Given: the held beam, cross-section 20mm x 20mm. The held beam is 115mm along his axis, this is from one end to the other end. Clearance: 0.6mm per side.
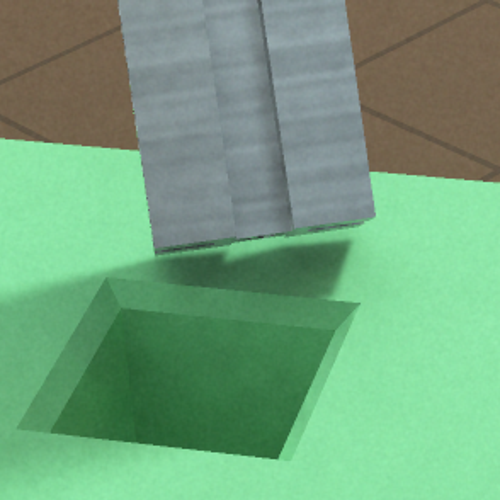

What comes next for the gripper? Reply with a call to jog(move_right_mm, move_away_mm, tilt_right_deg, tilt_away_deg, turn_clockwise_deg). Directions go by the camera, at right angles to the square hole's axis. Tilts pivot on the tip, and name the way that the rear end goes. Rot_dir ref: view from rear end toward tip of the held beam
jog(-7.2, -11.2, 4, -34, 21)
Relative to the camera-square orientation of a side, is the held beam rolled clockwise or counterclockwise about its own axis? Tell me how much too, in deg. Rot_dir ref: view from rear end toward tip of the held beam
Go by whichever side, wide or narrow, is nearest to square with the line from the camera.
Counterclockwise, 2.6°
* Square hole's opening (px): [193, 364]
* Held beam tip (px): [261, 237]
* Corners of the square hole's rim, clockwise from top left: [119, 290], [334, 312], [274, 445], [44, 418]
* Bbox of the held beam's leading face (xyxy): [154, 216, 375, 255]
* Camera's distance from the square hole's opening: 23.0 cm
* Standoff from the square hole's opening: 6.1 mm
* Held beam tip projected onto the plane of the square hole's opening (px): [264, 291]
